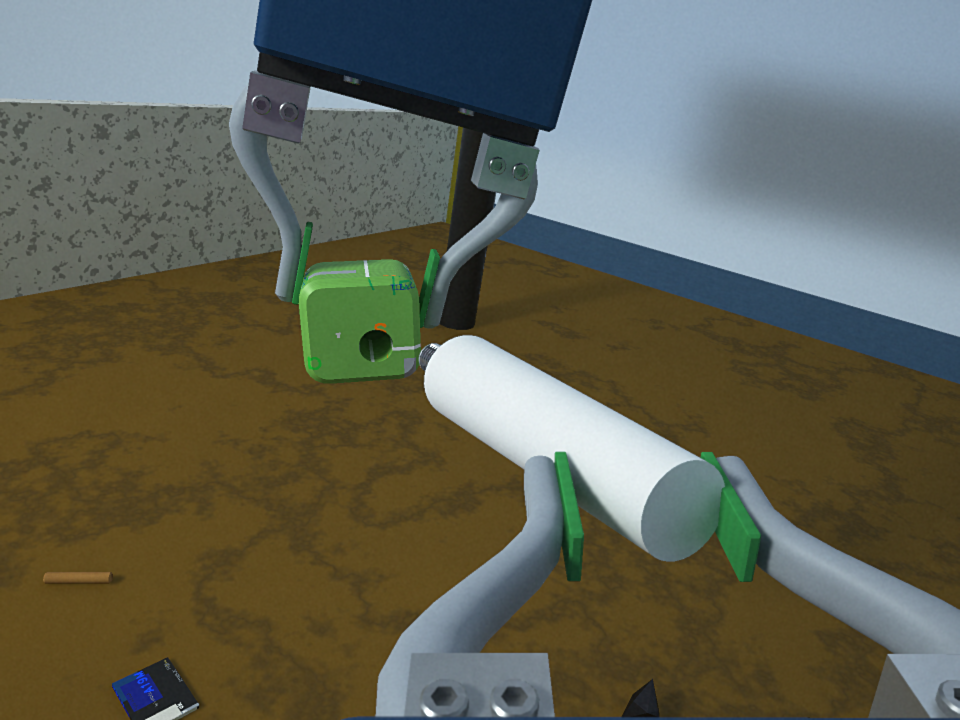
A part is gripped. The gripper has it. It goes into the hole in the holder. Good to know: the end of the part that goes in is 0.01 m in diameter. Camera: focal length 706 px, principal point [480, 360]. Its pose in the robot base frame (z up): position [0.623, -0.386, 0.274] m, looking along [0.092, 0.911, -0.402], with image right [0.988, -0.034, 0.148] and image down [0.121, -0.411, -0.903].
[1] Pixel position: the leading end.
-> [432, 358]
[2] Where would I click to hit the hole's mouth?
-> [376, 346]
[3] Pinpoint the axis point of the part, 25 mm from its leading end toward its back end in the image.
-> [466, 378]
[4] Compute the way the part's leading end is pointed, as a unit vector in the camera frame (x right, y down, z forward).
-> [-0.44, -0.23, 0.87]
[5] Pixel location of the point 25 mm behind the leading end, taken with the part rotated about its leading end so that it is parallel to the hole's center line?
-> [443, 388]
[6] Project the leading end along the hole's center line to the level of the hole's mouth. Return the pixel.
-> [427, 344]
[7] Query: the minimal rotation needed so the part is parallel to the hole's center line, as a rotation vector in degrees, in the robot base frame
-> [7, 0, -15]
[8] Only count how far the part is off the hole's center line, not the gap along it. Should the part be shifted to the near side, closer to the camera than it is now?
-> Yes
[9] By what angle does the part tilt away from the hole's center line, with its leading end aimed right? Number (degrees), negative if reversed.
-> -16
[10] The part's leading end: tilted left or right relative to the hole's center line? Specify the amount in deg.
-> 16° left
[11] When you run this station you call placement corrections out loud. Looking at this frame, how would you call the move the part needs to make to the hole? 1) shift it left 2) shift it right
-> 1
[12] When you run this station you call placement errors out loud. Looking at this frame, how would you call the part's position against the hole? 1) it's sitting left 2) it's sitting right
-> 2
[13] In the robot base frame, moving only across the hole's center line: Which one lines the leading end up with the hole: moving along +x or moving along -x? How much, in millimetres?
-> 16.6 mm -x
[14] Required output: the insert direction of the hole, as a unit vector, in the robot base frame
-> [-0.13, 0.99, -0.09]
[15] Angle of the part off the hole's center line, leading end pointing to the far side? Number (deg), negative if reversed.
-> 1
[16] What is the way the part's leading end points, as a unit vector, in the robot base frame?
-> [-0.38, 0.90, -0.20]
